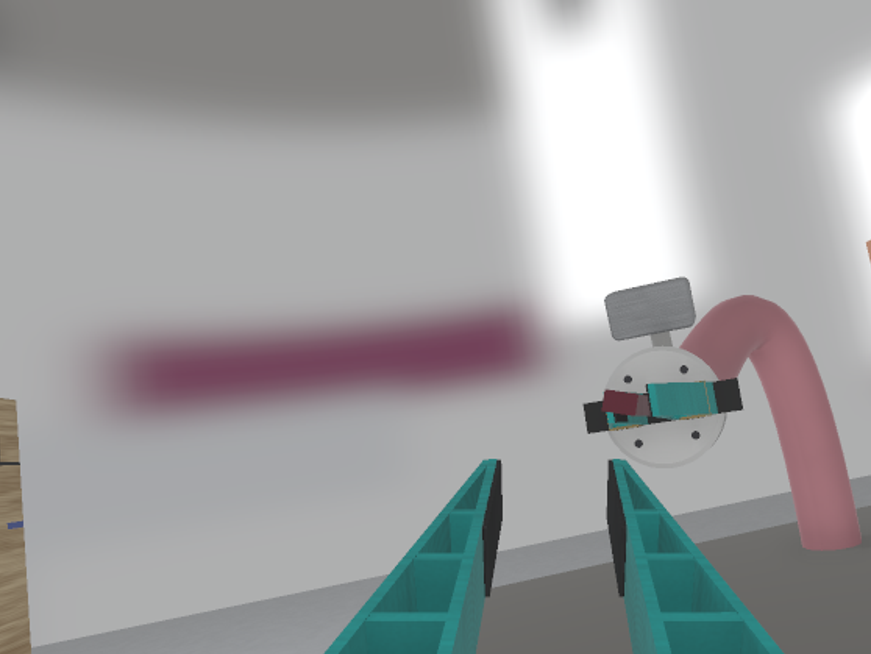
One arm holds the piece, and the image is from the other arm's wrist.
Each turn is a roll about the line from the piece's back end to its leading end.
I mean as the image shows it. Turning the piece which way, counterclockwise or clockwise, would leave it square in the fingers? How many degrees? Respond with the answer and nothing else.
counterclockwise, 18°

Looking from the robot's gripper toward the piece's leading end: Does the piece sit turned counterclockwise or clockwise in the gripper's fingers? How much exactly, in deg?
counterclockwise, 18°

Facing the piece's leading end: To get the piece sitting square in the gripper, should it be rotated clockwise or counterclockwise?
counterclockwise

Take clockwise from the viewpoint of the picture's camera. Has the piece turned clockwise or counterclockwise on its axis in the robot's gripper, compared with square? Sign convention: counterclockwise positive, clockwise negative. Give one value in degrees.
-18
